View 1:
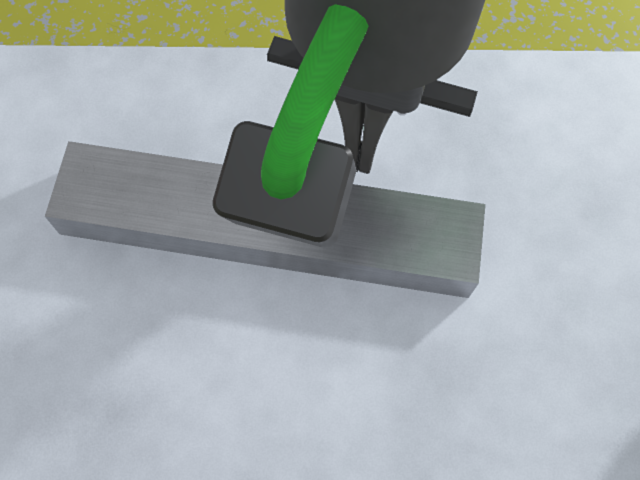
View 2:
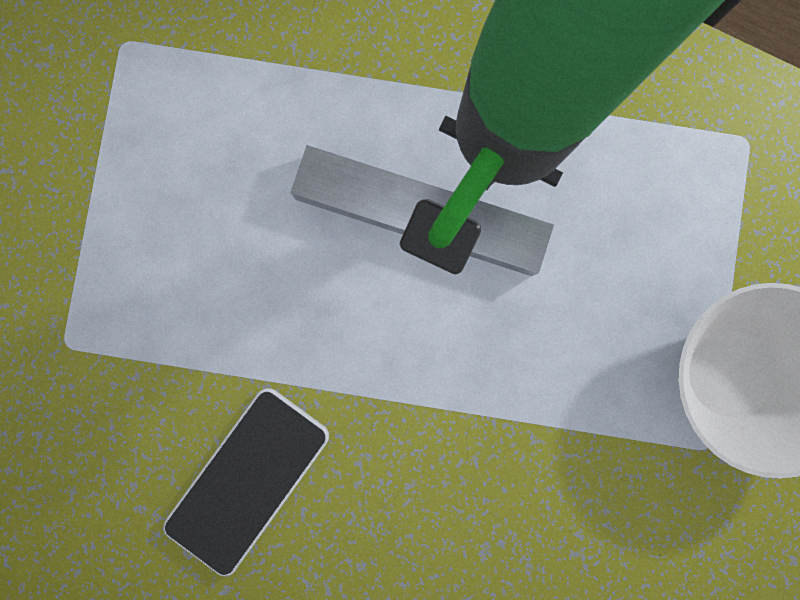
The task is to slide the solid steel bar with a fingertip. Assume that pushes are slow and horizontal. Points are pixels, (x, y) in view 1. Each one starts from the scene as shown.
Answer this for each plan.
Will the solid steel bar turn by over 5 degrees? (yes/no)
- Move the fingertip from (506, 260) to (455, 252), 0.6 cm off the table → no
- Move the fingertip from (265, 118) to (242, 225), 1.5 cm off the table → yes
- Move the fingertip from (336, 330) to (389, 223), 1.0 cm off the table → yes
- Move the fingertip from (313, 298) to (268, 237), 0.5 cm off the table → no
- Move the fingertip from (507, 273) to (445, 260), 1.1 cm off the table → no
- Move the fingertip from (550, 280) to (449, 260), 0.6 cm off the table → no
